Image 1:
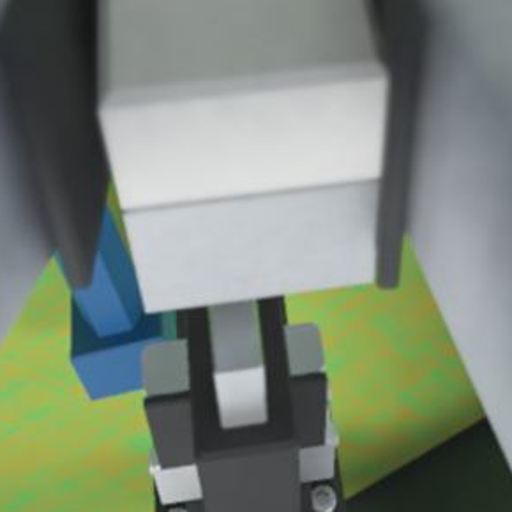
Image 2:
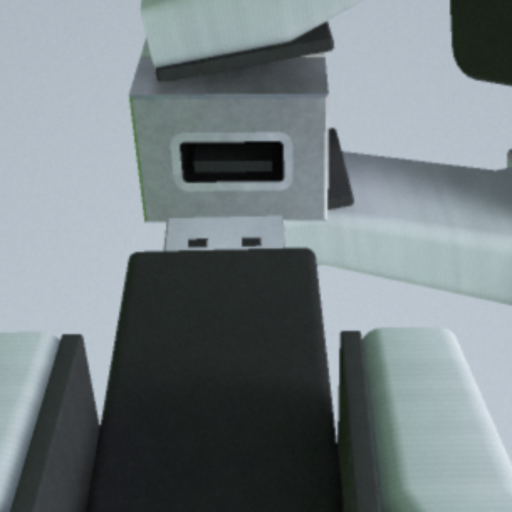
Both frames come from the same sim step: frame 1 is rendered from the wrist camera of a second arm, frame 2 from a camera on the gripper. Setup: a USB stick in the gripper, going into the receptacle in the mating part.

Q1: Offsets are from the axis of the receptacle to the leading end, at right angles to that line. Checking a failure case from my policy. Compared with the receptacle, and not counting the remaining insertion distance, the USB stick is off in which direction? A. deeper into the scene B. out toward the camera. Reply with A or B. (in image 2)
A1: B

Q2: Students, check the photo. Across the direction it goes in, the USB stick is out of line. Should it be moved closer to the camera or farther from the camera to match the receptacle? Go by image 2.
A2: Farther

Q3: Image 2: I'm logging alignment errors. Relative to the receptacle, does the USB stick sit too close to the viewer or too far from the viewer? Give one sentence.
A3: It sits too close to the viewer.

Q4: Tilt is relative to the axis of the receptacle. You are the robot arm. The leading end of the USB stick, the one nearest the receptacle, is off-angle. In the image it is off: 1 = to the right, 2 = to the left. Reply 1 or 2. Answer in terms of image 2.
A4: 2

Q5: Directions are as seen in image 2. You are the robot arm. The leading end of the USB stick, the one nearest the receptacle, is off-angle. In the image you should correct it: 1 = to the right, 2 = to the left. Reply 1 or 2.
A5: 1

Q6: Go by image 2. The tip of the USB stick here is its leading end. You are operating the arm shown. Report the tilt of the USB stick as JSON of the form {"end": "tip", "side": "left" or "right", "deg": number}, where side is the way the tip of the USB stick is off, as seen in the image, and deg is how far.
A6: {"end": "tip", "side": "left", "deg": 2}
